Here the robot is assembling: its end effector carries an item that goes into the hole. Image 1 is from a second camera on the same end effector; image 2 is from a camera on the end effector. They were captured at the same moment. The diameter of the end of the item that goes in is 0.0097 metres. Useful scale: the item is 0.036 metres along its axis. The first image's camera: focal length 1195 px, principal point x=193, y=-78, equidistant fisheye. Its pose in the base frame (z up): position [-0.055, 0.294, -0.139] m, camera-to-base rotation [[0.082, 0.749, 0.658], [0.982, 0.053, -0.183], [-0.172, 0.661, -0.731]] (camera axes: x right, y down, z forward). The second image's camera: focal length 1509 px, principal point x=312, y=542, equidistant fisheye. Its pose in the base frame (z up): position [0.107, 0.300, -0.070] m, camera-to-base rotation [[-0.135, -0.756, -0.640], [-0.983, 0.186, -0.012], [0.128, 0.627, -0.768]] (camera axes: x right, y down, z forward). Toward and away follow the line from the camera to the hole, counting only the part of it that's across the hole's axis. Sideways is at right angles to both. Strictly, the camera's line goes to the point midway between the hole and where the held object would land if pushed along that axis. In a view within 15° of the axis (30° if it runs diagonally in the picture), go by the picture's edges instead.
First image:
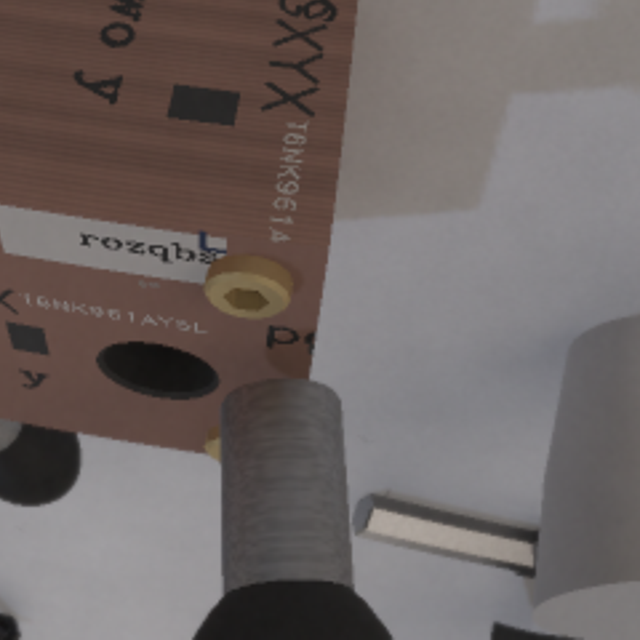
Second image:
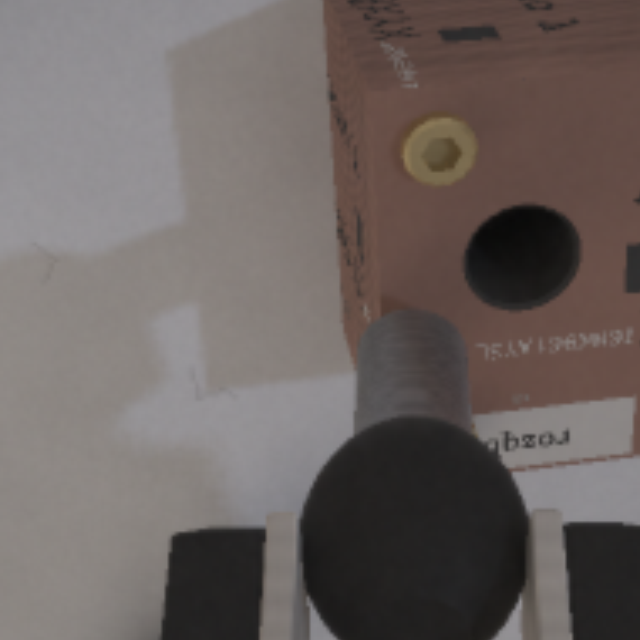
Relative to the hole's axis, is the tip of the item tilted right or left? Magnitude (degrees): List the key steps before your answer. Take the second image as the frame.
Tip at x=411, y=353
30 mm back along its center line: x=415, y=578
If it were straight, that would be at x=486, y=572
The difference has a component of 67.3 px left
At about 13.76 px/mm, that's 67.3 / 13.76 = 4.9 mm
Its rear end leans asin(4.9 / 30) = 9° that way, so its tip points right
Final answer: right, 9°

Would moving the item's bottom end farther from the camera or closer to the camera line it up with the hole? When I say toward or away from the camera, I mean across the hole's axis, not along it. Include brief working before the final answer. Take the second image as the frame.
The second image: tip at x=411, y=353, hole at x=522, y=258
The first image: tip at x=280, y=402, hole at x=157, y=371
Let g be the gap along the axis, d the offset away from the second image's camera, and s the offset to the right in the second image
s ≈ -12.4 mm
In the second image it looks 3.0 mm out along the axis: 0.53 g + 0.84 d + 0.07 s = 3.0
In the first image it looks 0.5 mm out along the axis: 0.9 g - 0.39 d + 0.19 s = 0.5
Solving: g = 4.1 mm, d = 2.0 mm
Final answer: closer
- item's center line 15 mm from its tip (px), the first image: x=287, y=578
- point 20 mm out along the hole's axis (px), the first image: x=110, y=585
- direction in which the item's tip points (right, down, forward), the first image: [0.00, -0.67, 0.74]
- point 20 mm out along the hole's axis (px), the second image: x=584, y=380
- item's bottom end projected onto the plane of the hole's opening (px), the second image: x=403, y=329
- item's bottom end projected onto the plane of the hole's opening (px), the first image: x=287, y=358

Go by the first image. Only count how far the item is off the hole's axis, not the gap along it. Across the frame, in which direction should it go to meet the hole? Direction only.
left

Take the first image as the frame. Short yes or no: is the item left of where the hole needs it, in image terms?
No
